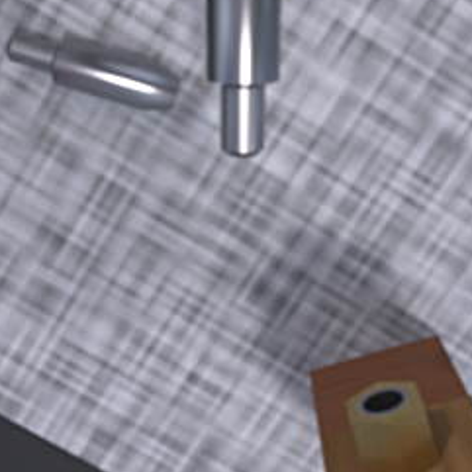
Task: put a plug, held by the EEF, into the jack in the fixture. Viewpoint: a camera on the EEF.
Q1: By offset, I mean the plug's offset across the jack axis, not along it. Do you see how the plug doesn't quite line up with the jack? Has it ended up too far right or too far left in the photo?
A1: It's ended up too far left.

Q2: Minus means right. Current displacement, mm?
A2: 11.7 mm

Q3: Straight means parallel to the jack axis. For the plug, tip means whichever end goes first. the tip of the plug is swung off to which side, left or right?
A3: left

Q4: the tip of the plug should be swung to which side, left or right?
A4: right

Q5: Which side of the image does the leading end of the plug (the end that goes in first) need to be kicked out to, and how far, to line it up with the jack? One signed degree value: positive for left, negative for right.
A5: -18°
